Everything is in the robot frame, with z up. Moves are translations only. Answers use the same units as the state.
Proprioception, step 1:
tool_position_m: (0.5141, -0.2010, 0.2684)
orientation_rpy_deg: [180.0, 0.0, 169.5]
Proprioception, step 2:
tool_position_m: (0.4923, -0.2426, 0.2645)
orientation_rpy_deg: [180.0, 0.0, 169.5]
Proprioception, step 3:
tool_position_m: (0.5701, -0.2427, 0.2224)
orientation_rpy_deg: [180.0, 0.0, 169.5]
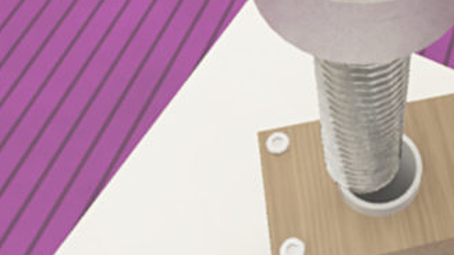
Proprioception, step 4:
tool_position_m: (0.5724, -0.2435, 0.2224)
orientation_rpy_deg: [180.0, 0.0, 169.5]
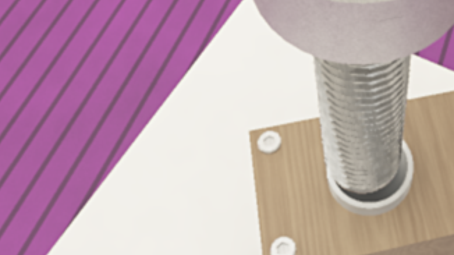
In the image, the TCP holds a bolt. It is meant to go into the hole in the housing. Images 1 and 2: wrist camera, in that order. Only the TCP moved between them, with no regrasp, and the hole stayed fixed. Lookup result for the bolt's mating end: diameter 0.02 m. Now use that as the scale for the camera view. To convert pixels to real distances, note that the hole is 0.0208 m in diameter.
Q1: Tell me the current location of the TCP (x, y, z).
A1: (0.5724, -0.2435, 0.2224)

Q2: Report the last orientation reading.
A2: [180.0, 0.0, 169.5]

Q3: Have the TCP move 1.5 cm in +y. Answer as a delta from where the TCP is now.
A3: (0.0000, 0.0150, 0.0000)
